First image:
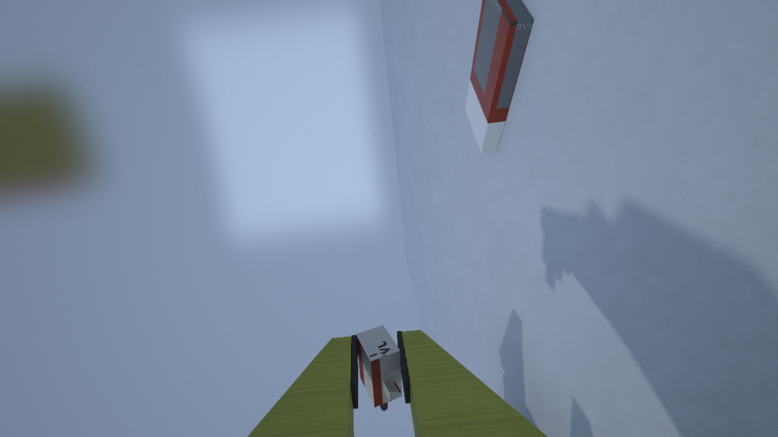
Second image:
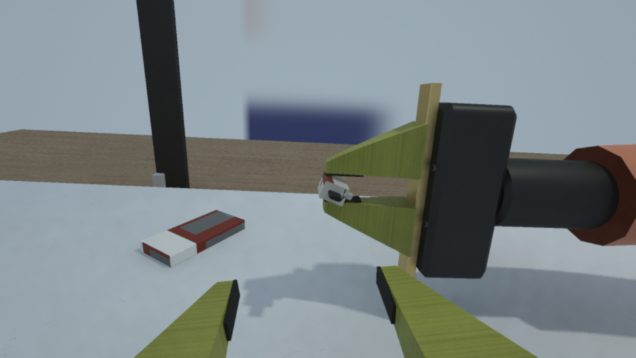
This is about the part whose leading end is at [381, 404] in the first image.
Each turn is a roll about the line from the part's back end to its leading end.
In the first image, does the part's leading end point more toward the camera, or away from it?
away
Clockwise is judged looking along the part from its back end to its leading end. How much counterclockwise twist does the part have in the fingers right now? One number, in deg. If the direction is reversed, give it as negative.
19
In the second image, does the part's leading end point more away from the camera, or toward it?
toward
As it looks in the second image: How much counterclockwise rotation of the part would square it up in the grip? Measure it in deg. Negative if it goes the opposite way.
19
